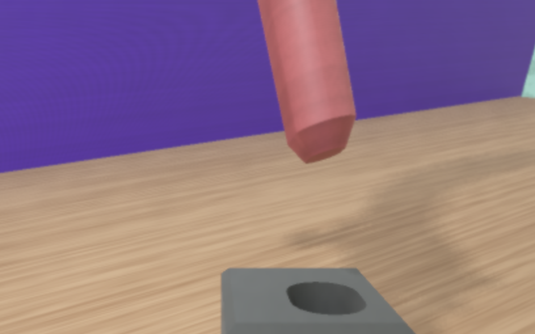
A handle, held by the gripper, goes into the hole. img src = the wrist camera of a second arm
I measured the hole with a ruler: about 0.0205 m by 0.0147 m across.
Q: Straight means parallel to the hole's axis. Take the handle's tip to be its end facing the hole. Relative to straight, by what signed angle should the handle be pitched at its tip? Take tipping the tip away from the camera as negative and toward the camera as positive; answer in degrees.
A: -12°

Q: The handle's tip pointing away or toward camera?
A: toward

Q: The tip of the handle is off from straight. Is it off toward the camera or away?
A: toward

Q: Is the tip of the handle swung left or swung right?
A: It's swung right.

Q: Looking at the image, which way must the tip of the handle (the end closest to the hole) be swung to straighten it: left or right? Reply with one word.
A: left

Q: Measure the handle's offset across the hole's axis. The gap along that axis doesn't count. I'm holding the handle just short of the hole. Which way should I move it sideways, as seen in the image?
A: Right.

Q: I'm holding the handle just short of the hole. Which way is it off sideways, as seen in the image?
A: Left.

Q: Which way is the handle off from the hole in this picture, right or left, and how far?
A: Left, 2.7 mm
